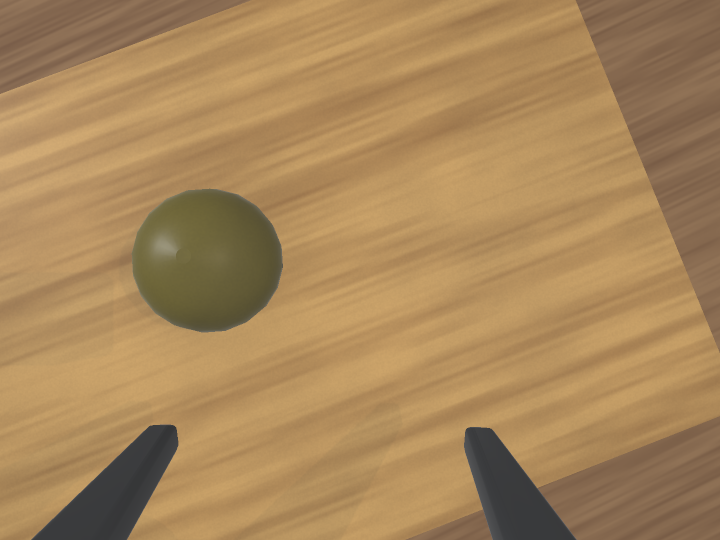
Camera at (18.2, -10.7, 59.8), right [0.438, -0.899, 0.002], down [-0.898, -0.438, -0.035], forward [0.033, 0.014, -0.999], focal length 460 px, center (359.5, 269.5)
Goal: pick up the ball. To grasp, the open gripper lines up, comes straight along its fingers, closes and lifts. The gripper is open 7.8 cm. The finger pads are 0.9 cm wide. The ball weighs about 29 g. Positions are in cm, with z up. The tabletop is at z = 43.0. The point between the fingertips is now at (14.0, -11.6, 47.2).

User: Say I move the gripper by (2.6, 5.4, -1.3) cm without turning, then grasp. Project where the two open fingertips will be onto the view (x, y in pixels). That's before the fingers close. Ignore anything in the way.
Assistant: (74, 265) and (330, 267)

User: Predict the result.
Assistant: It's held firmly, and lifts cleanly.
